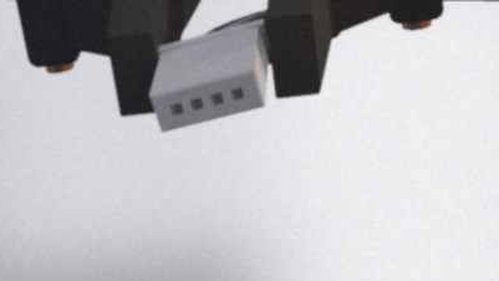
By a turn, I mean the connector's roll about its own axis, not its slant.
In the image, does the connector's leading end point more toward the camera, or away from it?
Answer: toward
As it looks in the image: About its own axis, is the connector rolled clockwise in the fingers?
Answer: no
